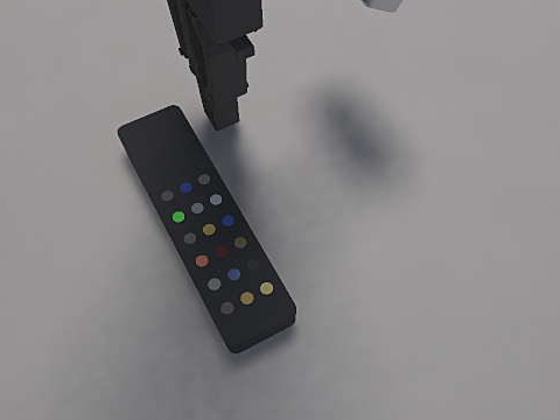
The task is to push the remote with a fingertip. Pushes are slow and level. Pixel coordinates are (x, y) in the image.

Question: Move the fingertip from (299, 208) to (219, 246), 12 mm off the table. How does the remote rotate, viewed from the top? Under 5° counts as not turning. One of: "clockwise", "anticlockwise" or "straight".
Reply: clockwise

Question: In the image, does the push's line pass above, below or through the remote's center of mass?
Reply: Below it

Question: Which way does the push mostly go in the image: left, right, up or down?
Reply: left
